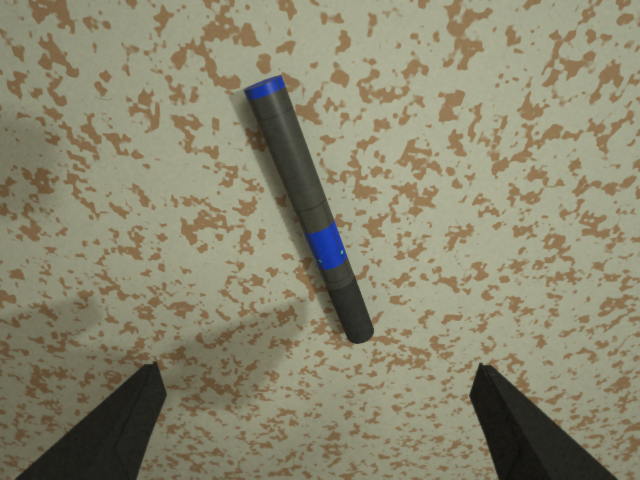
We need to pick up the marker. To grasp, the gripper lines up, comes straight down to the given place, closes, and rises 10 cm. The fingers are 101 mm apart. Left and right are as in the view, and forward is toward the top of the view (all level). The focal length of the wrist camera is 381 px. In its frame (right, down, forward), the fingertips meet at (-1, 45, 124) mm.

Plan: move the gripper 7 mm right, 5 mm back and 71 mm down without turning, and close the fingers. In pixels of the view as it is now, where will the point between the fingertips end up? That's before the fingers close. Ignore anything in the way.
(332, 266)

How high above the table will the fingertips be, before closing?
12 mm

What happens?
It slips out of the fingers as they lift.

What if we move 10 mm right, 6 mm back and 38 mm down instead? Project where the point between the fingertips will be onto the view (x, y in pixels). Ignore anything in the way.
(342, 313)

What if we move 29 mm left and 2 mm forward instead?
(227, 374)
